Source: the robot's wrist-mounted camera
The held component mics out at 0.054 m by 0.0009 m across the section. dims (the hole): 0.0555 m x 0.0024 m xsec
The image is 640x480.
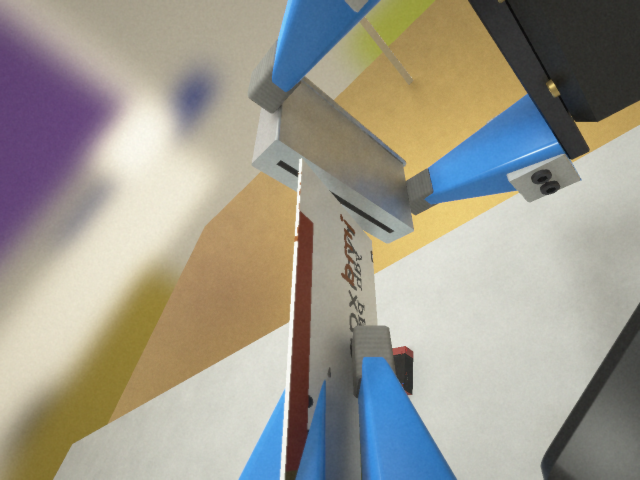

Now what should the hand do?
Tilt the held component's rear end 3° toward the viewer, pivoting on its tip. Twist it 19° anticlockwise, as seen from its rear end. Then slide it straight in.
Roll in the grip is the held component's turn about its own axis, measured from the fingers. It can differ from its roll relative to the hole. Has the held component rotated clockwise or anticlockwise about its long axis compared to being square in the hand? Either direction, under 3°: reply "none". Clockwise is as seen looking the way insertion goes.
anticlockwise
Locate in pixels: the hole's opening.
(342, 201)
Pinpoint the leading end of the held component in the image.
(342, 206)
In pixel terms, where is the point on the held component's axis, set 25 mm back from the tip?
(343, 273)
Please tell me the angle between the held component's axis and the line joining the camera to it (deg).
55°
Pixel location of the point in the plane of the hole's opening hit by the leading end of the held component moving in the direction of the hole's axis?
(341, 202)
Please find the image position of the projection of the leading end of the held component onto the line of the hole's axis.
(343, 206)
